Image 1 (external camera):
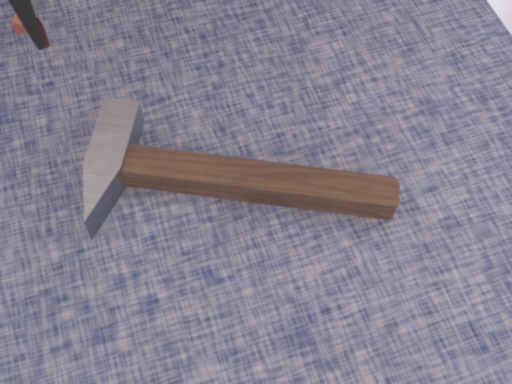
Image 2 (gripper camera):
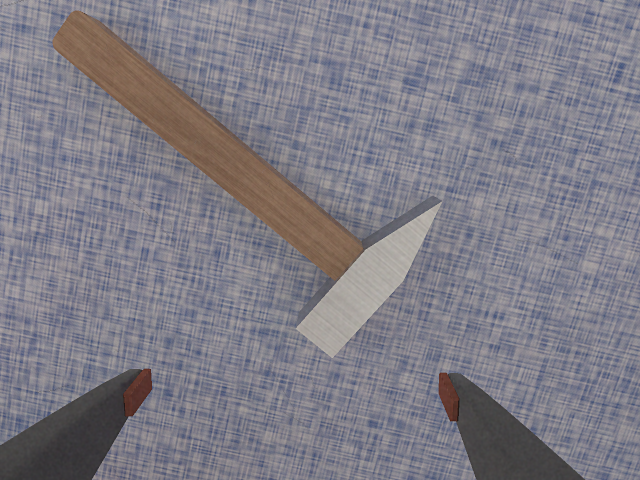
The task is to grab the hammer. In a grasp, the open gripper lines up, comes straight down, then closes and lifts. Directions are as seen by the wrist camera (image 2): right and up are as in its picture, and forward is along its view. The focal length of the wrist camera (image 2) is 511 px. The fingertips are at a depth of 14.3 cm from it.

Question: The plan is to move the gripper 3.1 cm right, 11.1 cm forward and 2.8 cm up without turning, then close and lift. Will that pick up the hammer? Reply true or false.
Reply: true

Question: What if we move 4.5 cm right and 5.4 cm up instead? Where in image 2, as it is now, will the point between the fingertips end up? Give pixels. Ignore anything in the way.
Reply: [454, 187]

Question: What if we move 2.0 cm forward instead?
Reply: [297, 363]

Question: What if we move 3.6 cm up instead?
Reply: [294, 251]

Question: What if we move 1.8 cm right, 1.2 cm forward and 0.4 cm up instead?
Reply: [356, 355]

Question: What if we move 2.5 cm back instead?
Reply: [288, 410]

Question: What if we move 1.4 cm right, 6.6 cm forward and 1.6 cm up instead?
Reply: [336, 296]

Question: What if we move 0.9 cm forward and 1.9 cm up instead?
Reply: [296, 306]
